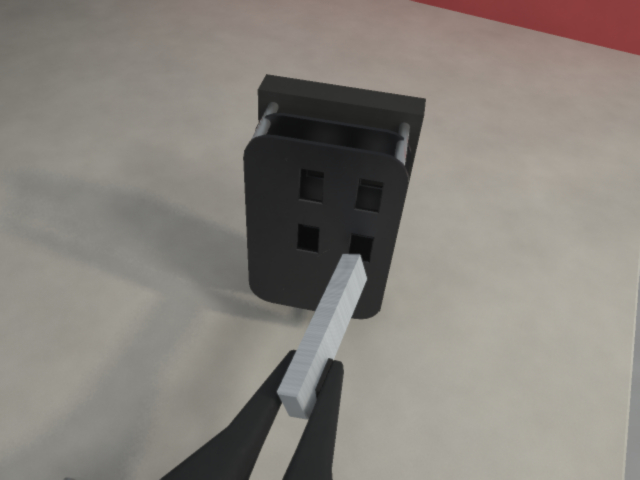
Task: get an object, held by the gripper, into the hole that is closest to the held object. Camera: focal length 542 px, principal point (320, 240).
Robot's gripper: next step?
Tilt the object's tail end 9 deg right, pivoting on its tip. Roll it 20 deg clockwise, as seen from its tail end. Shift the object 0.7 mm right and 5.8 mm toward the camera. Then guide it straight in.

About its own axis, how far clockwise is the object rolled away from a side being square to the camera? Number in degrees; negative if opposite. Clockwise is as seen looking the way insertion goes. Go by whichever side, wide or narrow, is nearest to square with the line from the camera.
-30

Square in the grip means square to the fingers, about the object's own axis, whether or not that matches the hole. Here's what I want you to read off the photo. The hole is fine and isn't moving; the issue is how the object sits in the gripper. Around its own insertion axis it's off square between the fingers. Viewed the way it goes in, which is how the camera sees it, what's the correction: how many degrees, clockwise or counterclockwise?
11 degrees clockwise

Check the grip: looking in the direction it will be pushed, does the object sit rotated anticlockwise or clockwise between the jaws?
It sits rotated anticlockwise between the jaws.

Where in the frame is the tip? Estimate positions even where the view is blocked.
(355, 265)

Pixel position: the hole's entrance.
(360, 248)

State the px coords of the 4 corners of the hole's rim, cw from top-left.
(351, 233), (373, 237), (368, 262), (347, 258)

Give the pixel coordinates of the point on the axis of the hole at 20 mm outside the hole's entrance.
(354, 277)

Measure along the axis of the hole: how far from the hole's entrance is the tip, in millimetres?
6.8 mm

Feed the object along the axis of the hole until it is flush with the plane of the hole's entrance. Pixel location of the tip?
(357, 256)
